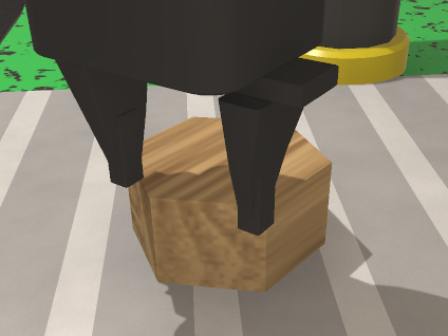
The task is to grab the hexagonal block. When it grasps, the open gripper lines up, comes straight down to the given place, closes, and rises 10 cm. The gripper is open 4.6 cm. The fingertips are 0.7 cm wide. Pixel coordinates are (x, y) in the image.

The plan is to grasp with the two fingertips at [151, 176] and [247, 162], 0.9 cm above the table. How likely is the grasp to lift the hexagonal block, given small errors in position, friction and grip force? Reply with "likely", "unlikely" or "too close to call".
unlikely
